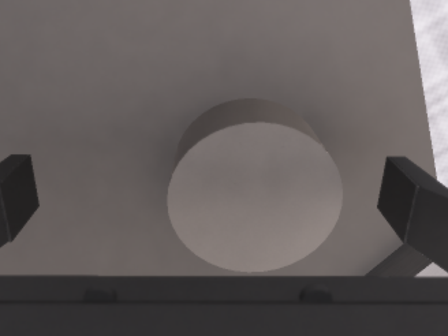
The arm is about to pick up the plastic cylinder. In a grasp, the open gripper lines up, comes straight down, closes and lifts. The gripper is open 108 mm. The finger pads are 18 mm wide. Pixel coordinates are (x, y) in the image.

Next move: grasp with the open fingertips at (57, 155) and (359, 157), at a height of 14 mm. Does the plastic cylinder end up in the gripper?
Yes
